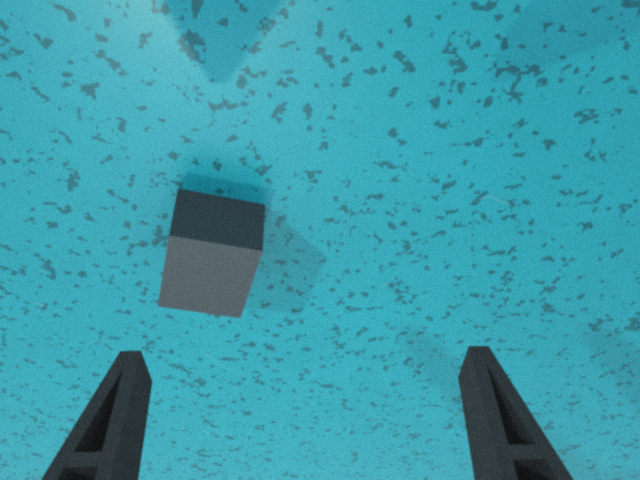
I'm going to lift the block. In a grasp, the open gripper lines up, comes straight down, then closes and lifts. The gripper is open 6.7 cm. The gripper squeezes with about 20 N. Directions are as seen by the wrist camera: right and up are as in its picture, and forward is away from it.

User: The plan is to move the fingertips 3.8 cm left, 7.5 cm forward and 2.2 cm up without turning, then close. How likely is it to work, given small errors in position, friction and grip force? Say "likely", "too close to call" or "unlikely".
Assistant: likely

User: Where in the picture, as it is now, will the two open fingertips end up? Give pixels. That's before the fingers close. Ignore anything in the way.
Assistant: (93, 253) and (296, 251)

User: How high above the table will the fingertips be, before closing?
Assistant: 0.6 cm
